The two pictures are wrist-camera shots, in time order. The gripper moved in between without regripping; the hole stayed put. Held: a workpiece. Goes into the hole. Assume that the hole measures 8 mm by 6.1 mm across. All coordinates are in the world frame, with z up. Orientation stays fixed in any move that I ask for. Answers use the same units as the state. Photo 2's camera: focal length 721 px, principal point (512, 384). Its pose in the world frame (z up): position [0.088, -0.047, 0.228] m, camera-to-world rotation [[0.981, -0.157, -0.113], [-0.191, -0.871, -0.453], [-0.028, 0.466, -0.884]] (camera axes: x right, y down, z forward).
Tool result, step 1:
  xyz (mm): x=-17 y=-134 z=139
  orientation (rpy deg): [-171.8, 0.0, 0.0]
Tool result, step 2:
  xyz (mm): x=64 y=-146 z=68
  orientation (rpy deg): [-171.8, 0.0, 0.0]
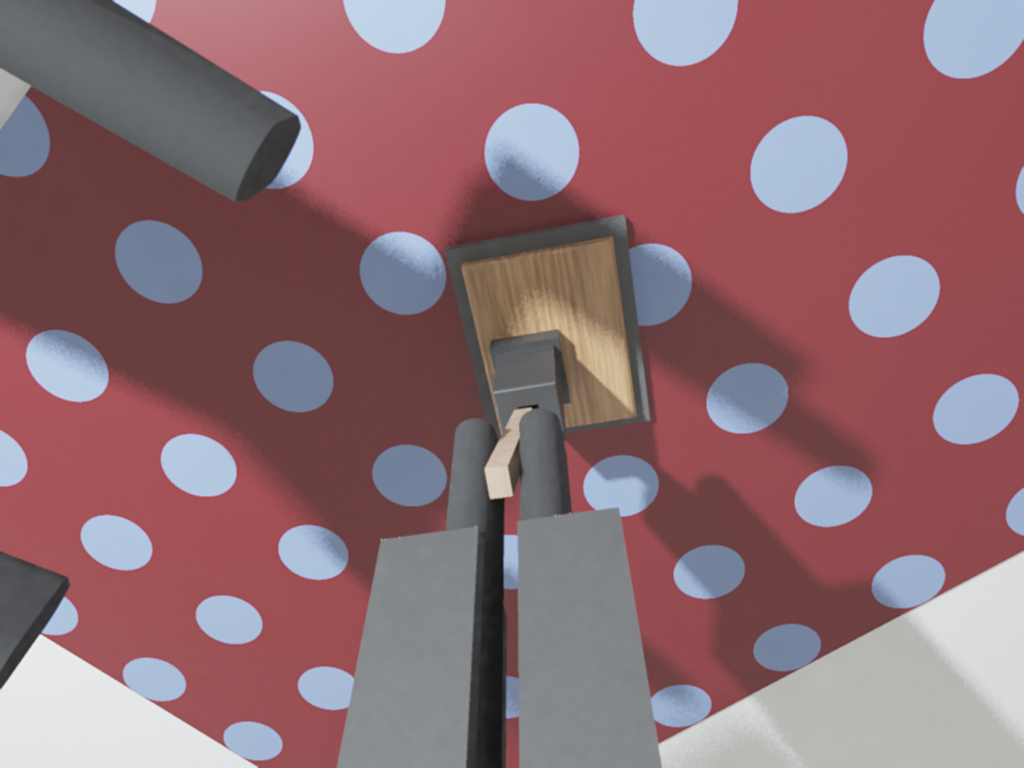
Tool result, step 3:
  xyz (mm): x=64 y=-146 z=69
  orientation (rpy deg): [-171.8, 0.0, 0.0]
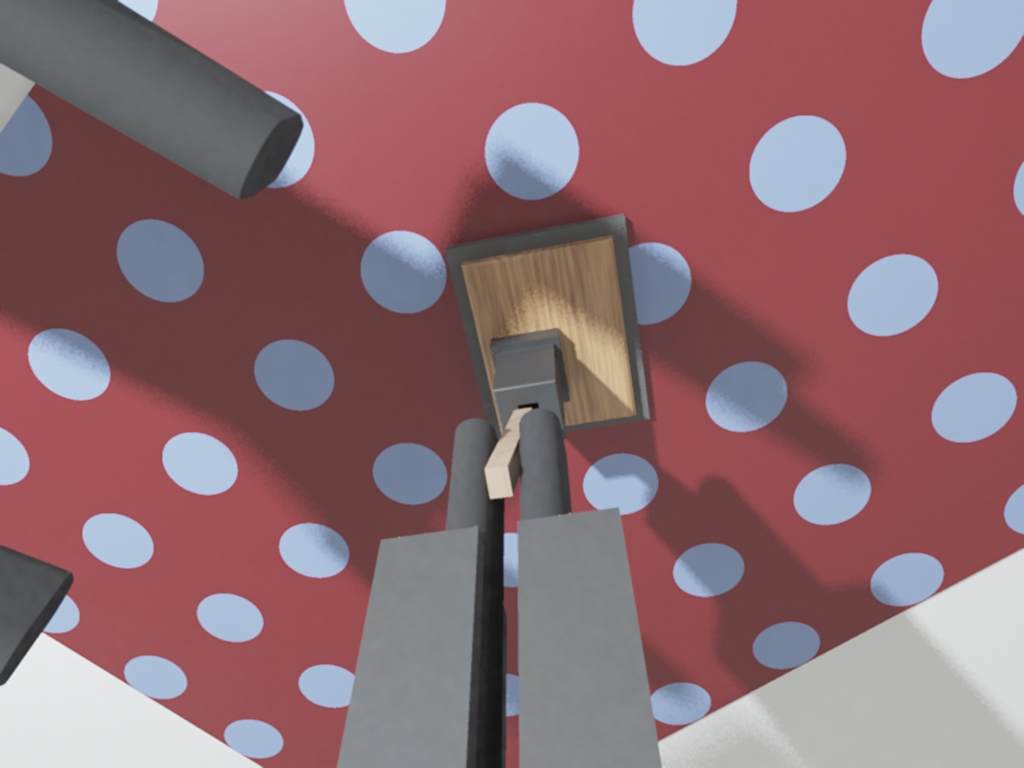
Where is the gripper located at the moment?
x=64 y=-146 z=69

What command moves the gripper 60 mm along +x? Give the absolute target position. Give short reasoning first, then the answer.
Now at x=64 y=-146 z=69
Move by x=60 y=0 z=0
x: 64 + 60 = 124
y: -146 + 0 = -146
z: 69 + 0 = 69
Answer: x=124 y=-146 z=69

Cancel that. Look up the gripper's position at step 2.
x=64 y=-146 z=68
